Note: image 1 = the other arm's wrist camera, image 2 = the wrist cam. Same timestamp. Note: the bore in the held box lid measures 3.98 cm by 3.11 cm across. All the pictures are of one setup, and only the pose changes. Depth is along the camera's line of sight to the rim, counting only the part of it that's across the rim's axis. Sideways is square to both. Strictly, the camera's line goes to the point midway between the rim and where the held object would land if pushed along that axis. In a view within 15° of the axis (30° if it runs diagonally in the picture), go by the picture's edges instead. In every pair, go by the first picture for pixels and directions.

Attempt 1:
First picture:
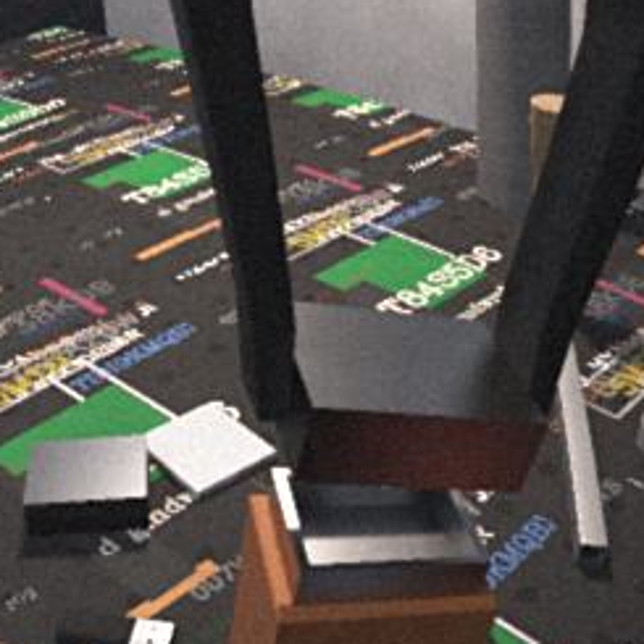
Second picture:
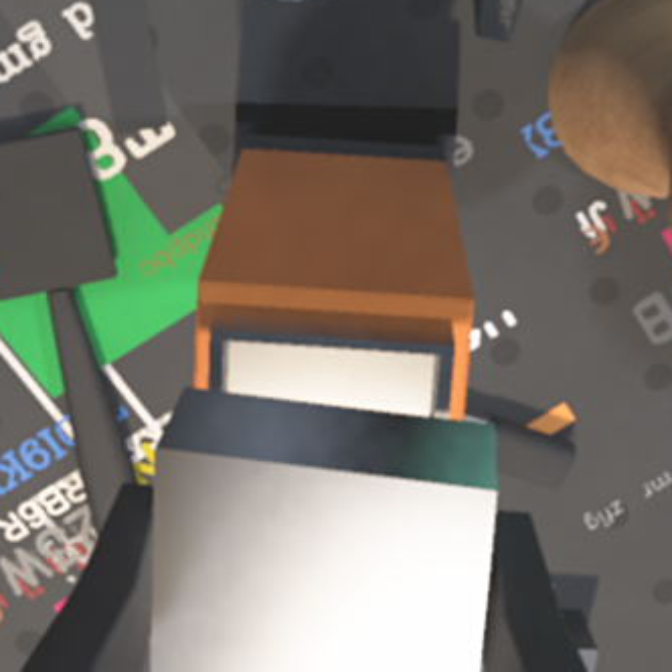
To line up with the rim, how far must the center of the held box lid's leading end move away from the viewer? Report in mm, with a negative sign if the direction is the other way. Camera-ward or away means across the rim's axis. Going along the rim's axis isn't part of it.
-2.4
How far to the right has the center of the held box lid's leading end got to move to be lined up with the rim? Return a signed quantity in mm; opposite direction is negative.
2.5
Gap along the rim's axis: 18.4 mm

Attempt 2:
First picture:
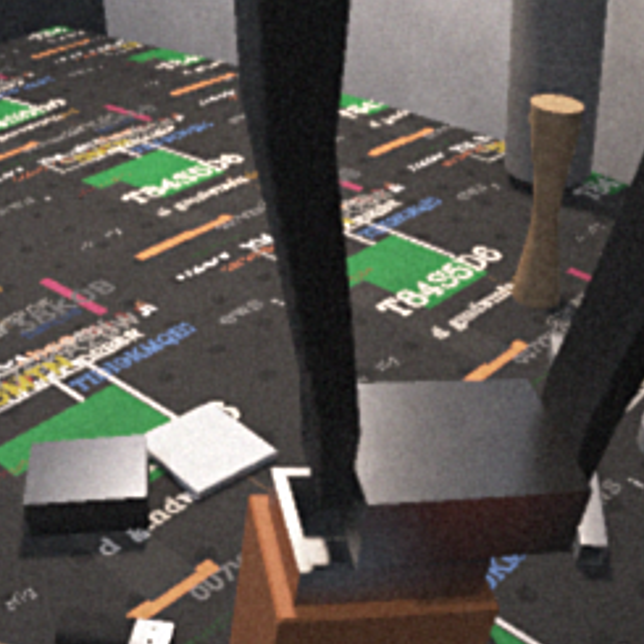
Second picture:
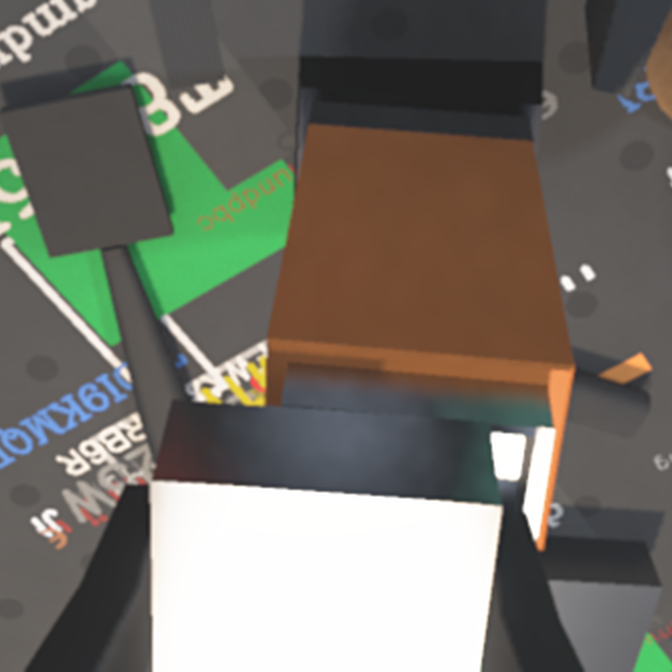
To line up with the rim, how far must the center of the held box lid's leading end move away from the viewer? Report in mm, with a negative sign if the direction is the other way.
-4.9
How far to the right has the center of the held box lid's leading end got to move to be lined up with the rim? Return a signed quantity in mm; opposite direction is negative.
-10.9
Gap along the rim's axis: 3.8 mm
